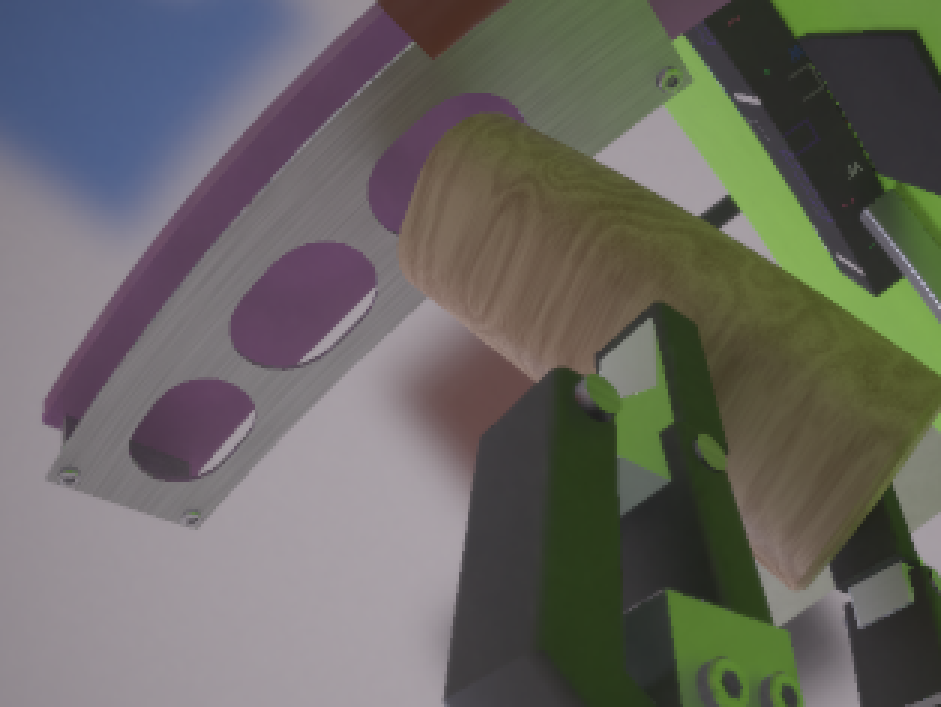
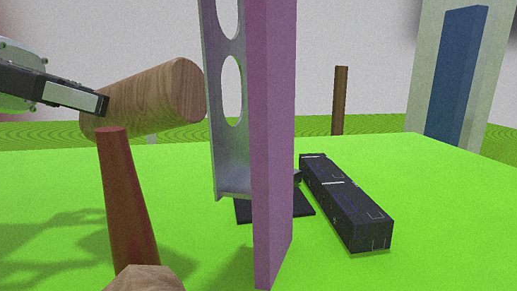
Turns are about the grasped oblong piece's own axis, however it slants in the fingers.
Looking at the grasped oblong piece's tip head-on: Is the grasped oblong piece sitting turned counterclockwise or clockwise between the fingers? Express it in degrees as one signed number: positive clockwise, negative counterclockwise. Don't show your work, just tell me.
16
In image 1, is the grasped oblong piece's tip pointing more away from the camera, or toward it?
Away
